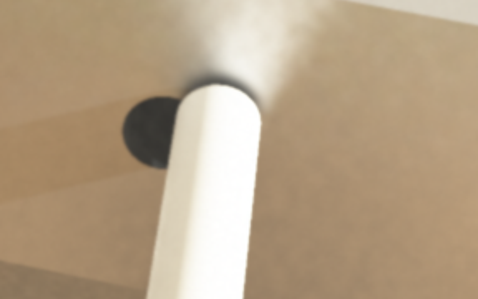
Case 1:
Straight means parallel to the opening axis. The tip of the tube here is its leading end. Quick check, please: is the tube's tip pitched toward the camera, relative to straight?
Yes

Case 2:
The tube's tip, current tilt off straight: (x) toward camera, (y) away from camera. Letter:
x

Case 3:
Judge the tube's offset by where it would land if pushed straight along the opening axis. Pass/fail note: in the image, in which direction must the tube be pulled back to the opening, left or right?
Left

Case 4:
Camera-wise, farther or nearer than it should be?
Nearer

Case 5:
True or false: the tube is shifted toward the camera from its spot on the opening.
True
